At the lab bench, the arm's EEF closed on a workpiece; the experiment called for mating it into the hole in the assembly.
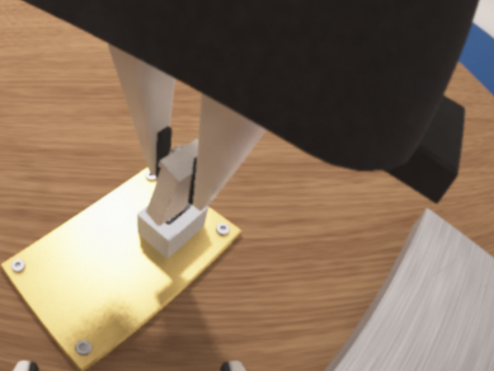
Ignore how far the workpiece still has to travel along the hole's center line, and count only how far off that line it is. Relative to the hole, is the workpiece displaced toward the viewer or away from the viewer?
Toward the viewer
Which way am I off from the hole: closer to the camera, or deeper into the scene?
Closer to the camera.
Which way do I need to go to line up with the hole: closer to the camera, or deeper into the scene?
Deeper into the scene.
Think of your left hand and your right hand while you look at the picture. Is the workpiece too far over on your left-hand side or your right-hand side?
It's too far over on the left-hand side.
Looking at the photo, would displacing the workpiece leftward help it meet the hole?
No
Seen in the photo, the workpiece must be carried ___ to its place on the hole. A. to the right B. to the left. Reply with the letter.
A
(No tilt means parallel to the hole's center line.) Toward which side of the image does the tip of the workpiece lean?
Left
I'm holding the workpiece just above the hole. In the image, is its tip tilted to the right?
No
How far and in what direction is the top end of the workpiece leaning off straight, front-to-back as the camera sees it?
8° toward the camera
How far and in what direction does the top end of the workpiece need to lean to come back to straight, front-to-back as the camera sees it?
8° away from the camera
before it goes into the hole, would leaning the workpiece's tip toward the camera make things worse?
no
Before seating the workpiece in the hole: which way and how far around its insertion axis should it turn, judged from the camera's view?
counterclockwise 4°
